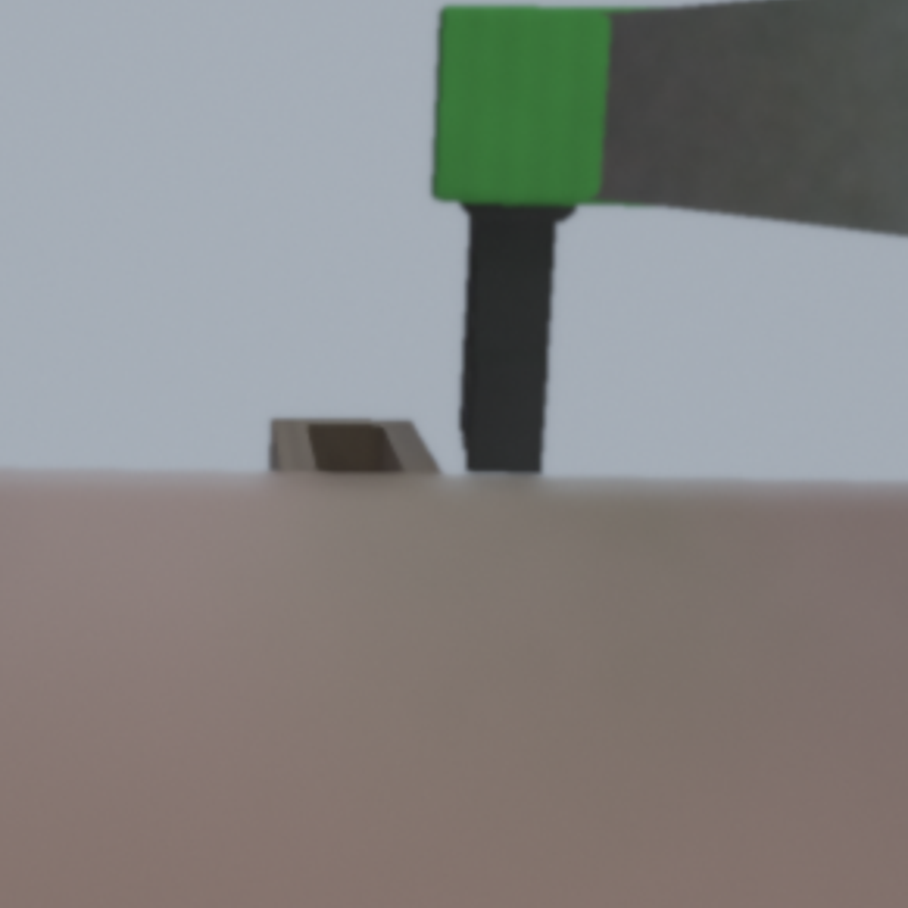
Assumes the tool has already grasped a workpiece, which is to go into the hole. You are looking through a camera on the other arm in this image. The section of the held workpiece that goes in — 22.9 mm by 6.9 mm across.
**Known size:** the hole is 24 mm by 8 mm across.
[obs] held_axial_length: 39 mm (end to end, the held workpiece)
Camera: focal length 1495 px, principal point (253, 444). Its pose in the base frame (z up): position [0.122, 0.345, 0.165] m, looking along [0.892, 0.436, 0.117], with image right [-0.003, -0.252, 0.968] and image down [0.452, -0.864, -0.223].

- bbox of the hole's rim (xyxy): [305, 423, 408, 479]
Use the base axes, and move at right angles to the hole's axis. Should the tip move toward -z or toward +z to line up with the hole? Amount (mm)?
-z, 13 mm
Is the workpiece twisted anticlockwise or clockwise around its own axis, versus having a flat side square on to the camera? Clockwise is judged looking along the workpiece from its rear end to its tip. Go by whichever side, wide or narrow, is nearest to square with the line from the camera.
anticlockwise
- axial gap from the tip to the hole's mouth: 0 mm
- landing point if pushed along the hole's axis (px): (497, 452)
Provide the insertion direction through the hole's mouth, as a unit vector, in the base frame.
[0.63, -0.75, -0.21]
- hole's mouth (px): (352, 449)
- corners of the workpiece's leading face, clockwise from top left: (458, 427), (525, 430), (542, 476), (464, 473)
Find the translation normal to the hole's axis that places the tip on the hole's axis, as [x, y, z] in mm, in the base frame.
[-0.1, 3.7, -13.4]
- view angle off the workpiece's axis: 78 degrees
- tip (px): (497, 450)
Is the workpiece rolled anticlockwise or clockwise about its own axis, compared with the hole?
clockwise
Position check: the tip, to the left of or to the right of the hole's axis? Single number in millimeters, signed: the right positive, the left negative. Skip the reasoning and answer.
14
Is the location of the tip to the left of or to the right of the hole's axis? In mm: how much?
right, 14 mm
